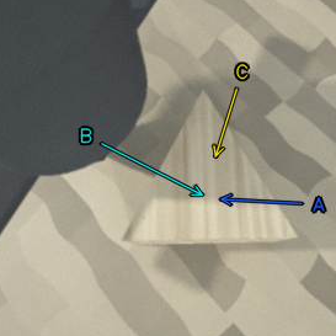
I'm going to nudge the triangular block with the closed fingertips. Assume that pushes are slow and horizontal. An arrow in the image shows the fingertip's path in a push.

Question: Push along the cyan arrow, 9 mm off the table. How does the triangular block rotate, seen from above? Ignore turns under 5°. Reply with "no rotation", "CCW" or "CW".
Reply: no rotation
